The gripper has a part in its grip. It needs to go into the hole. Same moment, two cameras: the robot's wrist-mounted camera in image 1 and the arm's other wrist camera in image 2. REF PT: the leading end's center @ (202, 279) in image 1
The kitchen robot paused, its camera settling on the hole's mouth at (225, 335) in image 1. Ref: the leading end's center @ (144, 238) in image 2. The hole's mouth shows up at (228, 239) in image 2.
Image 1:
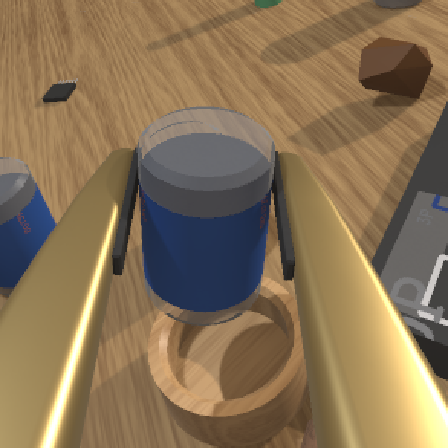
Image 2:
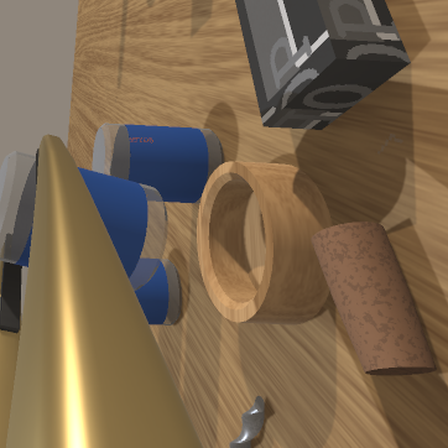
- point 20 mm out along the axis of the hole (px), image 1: (211, 292)
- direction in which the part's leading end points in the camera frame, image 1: [-0.01, 0.85, 0.52]
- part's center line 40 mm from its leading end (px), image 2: (20, 208)
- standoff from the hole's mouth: 26 mm
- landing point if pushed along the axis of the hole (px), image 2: (227, 242)
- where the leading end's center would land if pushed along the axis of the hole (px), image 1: (221, 336)

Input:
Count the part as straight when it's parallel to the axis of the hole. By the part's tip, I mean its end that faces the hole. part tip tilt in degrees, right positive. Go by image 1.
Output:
-13

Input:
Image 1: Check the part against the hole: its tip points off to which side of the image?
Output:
Left

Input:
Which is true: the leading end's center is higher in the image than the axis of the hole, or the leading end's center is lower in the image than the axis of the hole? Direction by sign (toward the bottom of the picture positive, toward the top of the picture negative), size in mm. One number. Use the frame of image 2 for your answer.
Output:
1
